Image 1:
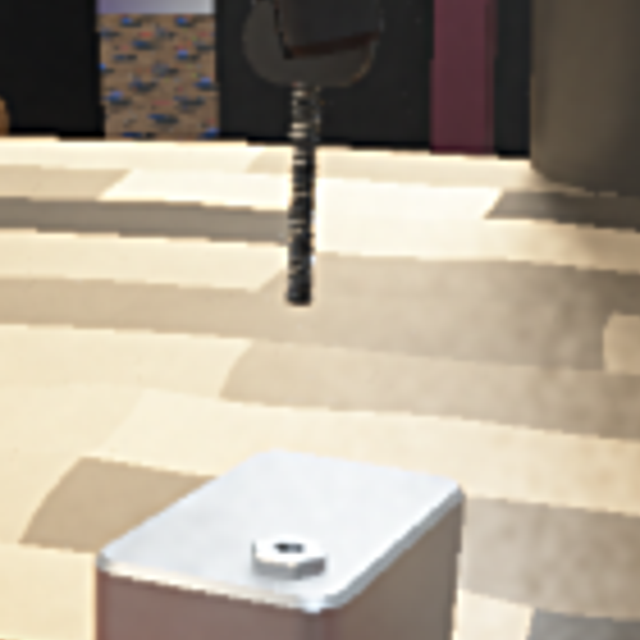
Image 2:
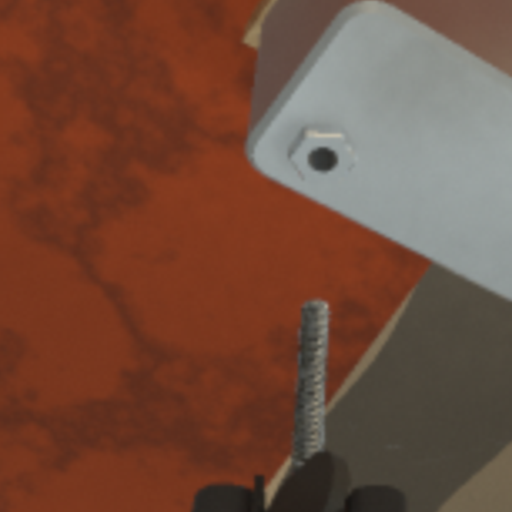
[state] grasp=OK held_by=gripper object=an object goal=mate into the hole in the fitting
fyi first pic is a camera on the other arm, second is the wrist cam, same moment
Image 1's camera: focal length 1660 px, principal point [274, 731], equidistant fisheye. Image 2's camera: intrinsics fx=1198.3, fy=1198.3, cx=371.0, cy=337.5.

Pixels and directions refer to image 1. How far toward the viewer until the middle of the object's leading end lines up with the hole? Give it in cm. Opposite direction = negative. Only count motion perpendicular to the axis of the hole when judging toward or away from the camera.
0.01

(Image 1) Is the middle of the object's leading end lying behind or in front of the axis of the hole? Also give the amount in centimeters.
behind, 0.01 cm
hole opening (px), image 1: [289, 547]
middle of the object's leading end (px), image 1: [298, 304]
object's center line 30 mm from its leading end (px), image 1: [307, 81]
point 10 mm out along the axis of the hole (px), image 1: [292, 479]
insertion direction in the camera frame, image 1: [-0.04, 0.90, 0.44]
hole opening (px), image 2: [322, 159]
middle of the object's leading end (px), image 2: [315, 308]
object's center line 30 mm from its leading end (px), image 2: [305, 475]
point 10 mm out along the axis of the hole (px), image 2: [320, 198]
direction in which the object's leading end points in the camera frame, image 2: [0.01, -0.72, 0.70]
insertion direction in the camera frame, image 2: [0.01, -0.72, 0.69]
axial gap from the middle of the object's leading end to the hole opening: 3.47 cm
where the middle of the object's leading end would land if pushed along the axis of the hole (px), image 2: [323, 159]
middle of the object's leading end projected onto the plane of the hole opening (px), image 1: [288, 547]
